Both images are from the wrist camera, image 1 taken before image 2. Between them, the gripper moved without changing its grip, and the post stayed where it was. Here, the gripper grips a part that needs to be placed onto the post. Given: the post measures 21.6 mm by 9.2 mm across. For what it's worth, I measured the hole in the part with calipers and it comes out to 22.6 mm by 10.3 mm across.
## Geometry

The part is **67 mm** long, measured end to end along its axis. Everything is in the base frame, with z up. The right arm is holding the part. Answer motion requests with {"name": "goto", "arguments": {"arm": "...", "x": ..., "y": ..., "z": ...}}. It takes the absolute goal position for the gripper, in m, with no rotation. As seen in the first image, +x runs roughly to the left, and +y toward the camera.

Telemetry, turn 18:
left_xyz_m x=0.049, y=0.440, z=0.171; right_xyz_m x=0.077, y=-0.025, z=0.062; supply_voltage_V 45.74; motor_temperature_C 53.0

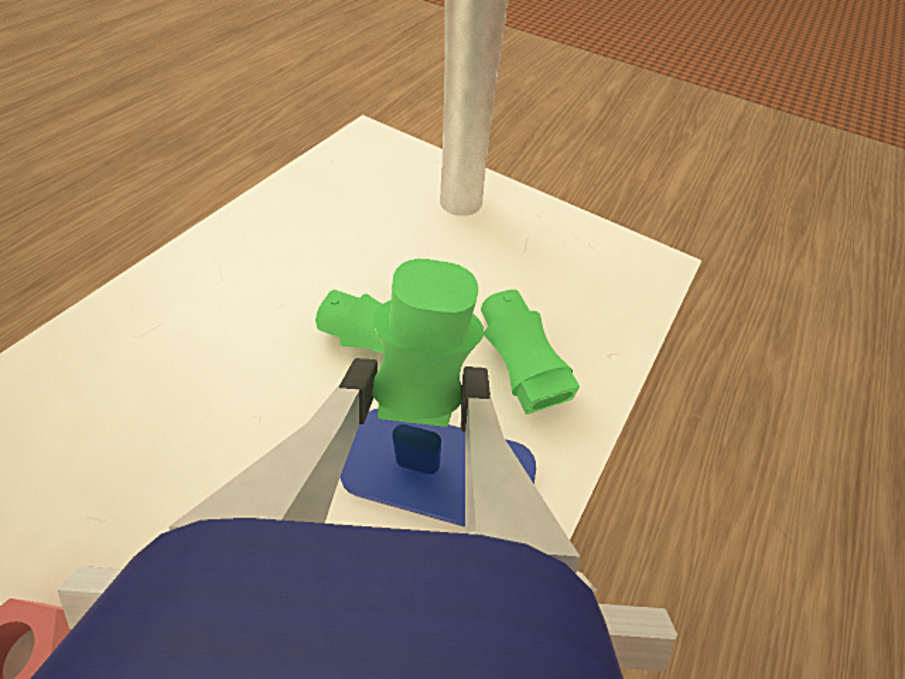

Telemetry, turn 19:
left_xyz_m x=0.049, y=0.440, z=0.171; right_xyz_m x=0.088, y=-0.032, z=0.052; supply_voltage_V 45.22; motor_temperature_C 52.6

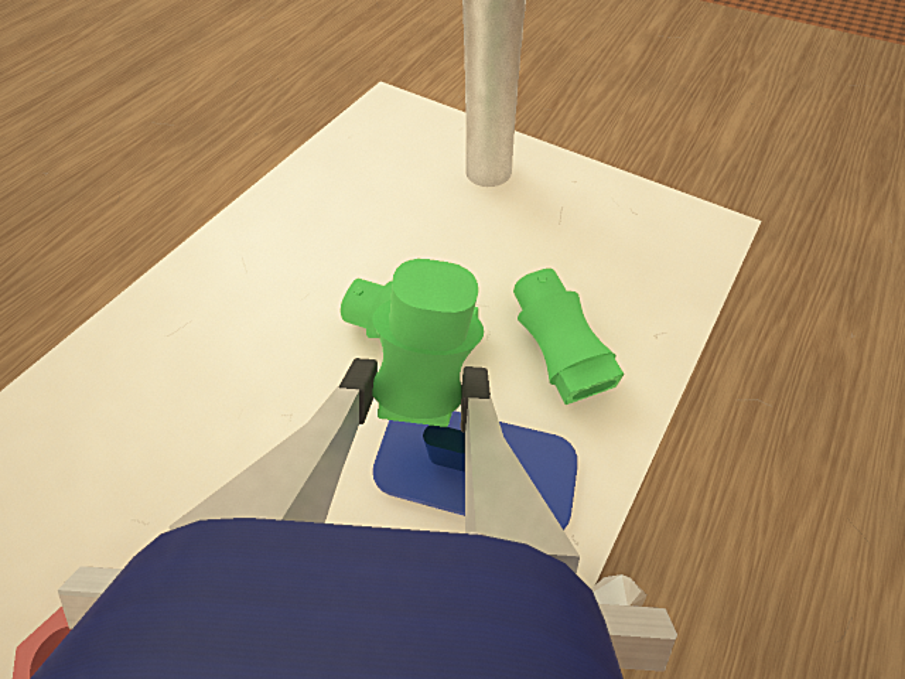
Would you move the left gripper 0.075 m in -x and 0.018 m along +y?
{"name": "goto", "arguments": {"arm": "left", "x": -0.026, "y": 0.458, "z": 0.171}}
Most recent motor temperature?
52.6 C
